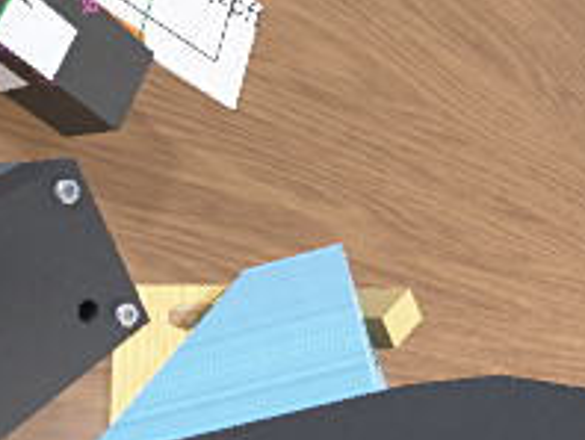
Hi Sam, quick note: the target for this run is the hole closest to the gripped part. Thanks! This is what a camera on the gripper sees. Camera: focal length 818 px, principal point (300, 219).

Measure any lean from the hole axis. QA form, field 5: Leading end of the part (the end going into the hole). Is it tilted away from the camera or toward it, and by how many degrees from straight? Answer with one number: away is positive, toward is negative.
3°
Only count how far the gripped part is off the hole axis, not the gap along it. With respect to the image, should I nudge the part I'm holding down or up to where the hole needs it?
down
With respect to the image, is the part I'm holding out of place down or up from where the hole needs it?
up
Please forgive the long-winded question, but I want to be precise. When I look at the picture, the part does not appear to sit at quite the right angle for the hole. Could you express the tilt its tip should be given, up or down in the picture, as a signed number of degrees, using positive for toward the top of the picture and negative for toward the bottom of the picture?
+4°
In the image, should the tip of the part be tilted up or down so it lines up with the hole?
up
